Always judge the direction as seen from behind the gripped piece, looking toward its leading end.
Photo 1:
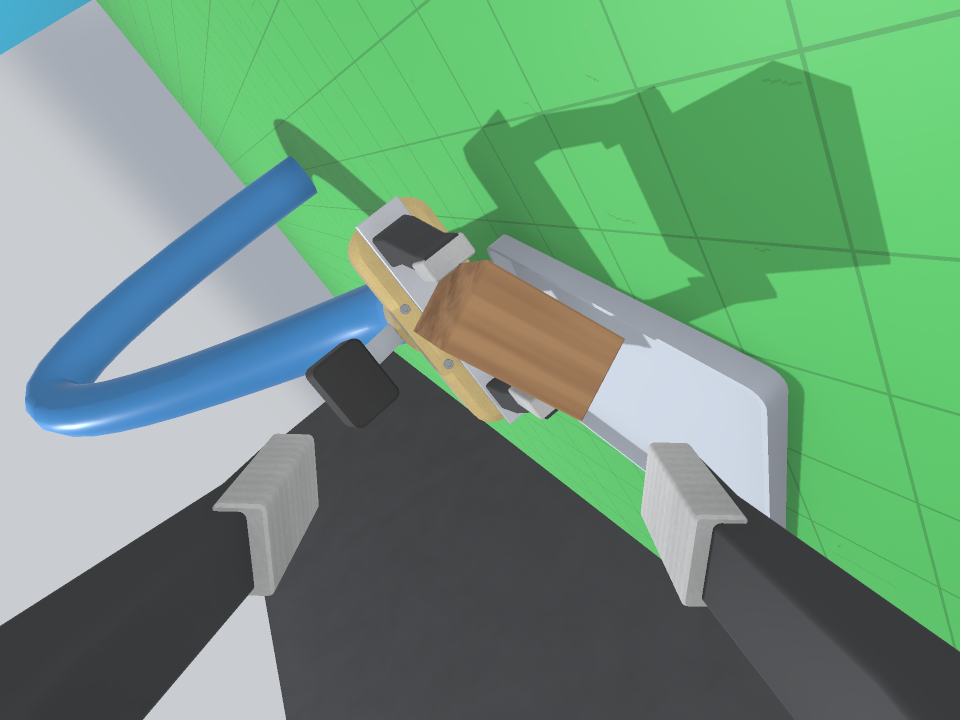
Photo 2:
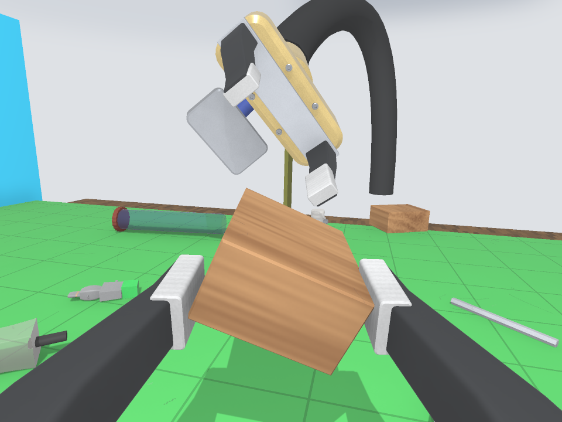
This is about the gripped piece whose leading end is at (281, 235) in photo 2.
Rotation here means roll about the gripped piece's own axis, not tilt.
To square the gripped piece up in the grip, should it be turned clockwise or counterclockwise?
counterclockwise
